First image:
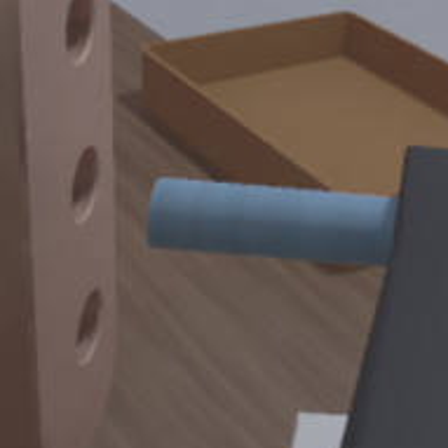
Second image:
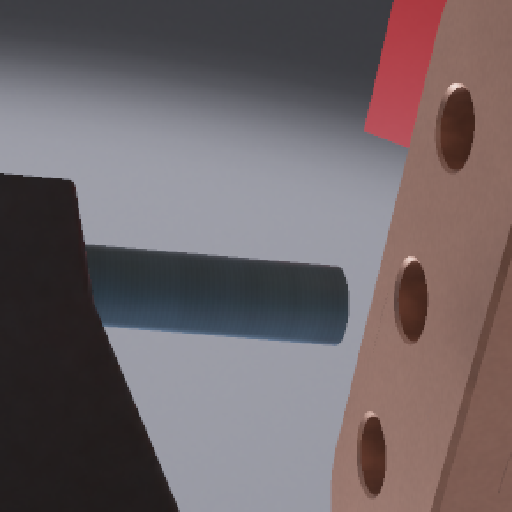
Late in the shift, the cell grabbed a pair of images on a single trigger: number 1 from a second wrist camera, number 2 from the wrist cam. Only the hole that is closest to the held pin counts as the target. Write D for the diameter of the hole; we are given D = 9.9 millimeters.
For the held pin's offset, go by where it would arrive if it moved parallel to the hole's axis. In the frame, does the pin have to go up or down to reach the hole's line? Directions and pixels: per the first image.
It has to go up in the frame.
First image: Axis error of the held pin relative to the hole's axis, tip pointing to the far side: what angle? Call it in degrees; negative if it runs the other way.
0
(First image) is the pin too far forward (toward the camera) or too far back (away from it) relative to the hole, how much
too far forward, 3.2 mm
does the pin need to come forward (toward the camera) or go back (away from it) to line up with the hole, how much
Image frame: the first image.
back, 3.2 mm
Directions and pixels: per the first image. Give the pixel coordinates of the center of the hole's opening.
[86, 184]
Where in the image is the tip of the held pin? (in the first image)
[156, 212]
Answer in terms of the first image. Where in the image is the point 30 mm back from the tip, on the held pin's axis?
[377, 231]
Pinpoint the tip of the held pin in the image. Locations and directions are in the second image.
[335, 305]
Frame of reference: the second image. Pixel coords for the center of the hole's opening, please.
[410, 300]
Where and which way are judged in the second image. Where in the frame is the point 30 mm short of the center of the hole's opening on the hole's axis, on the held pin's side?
[173, 280]
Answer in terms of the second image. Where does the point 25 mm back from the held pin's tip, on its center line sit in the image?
[131, 288]
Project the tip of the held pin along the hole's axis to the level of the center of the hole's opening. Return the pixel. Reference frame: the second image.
[423, 312]
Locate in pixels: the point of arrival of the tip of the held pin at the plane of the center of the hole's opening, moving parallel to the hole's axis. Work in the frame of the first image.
[74, 205]
